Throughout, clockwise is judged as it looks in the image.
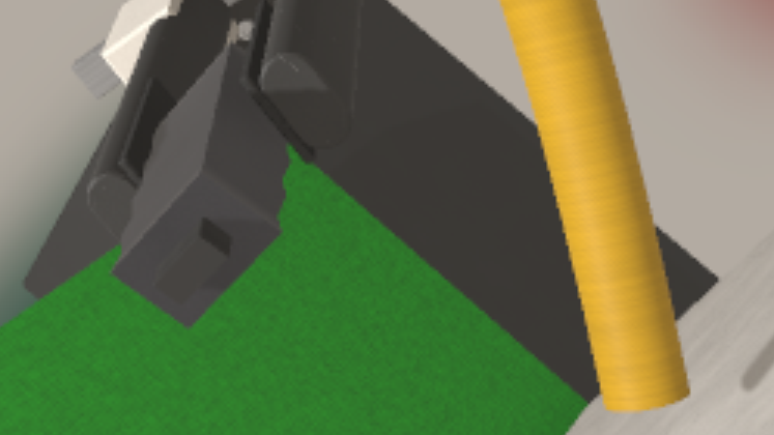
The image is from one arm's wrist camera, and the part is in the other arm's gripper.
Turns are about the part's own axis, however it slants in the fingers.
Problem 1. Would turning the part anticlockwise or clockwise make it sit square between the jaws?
Clockwise
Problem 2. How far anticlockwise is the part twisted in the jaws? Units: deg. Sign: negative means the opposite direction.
+14
